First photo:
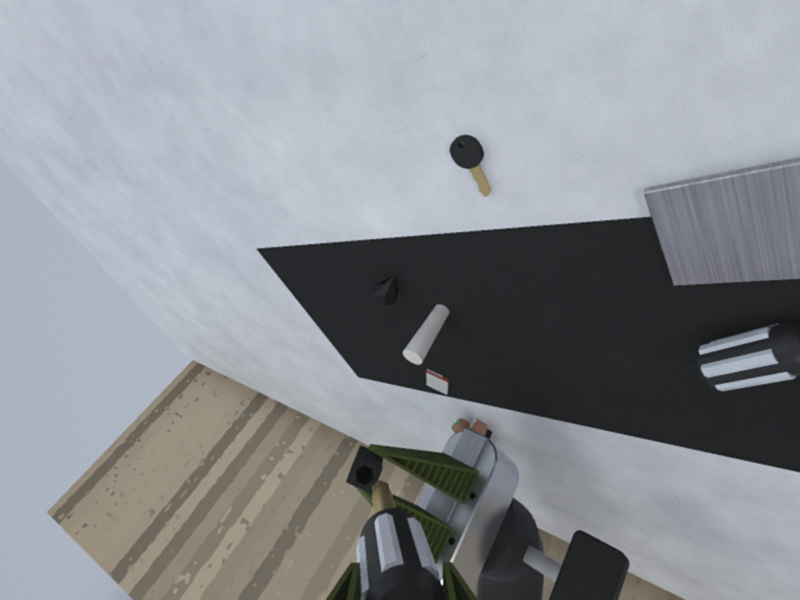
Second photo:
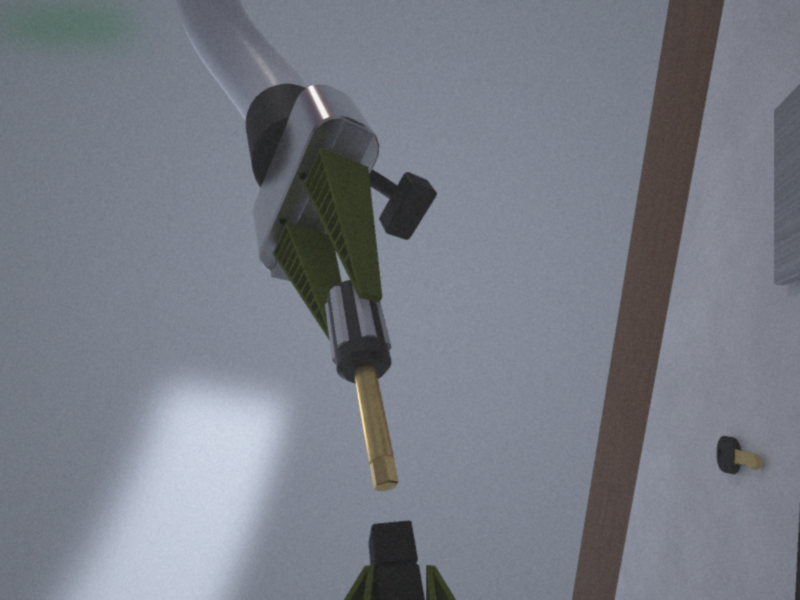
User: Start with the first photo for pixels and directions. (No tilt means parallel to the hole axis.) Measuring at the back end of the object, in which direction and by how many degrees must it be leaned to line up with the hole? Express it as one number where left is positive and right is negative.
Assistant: +5°

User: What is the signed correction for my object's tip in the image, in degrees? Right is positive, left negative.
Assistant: 5°

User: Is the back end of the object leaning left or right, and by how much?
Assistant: Right, 5°

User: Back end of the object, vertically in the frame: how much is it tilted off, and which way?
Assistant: 6°, down

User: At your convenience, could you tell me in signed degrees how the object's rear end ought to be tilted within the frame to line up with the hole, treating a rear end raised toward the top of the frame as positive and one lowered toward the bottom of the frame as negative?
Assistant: +6°

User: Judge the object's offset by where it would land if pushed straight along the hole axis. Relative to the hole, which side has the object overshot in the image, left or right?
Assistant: Right

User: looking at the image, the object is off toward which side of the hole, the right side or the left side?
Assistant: the right side

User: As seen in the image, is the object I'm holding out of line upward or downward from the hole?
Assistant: downward

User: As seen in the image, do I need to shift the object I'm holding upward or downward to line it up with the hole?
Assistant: upward

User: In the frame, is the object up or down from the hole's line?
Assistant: It's down from the line in the frame.
